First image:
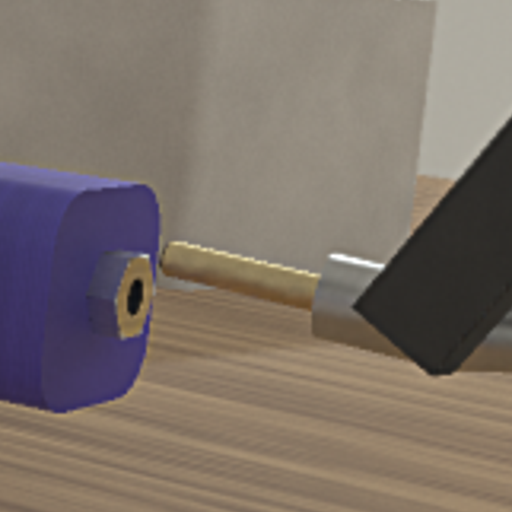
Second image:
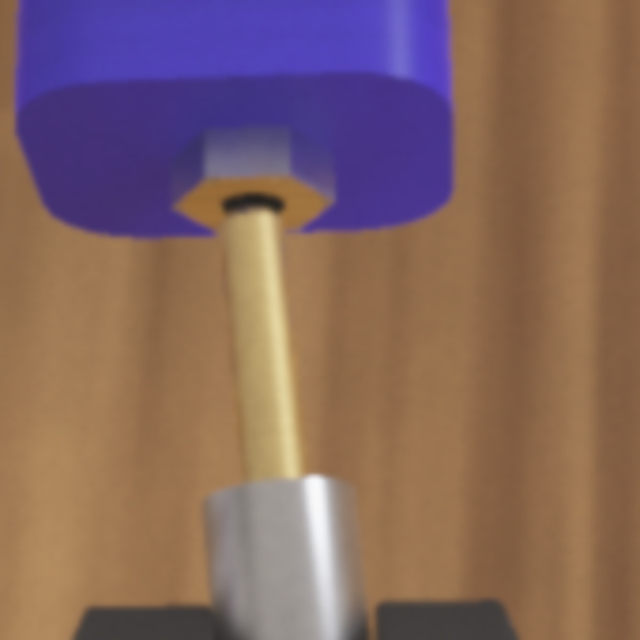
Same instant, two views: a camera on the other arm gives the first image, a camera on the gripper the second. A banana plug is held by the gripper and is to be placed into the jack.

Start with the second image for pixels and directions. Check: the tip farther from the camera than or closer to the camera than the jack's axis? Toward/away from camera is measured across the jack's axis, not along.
closer
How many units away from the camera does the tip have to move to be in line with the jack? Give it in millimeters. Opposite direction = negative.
5.0
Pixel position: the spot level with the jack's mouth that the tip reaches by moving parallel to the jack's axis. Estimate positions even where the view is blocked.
[249, 173]
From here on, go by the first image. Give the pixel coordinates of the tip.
[164, 257]
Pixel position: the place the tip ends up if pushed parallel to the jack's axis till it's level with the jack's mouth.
[140, 252]
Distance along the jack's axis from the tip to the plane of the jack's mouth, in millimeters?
2.8 mm
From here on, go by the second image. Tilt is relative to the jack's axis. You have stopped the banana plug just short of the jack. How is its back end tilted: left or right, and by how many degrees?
Right, 5°
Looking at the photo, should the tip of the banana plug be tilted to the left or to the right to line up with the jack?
To the right.
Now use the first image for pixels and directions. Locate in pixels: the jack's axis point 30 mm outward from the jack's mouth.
[403, 347]
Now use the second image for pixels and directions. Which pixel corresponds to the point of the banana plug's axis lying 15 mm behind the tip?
[272, 448]
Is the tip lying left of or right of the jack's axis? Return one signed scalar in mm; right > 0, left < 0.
-0.2
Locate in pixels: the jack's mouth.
[253, 204]
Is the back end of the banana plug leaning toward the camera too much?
No
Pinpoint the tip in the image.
[249, 214]
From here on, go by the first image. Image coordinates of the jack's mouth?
[134, 296]
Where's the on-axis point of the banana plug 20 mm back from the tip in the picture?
[344, 300]
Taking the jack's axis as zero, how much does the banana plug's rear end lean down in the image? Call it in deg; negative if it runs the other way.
3
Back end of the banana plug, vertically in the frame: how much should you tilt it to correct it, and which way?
3°, up
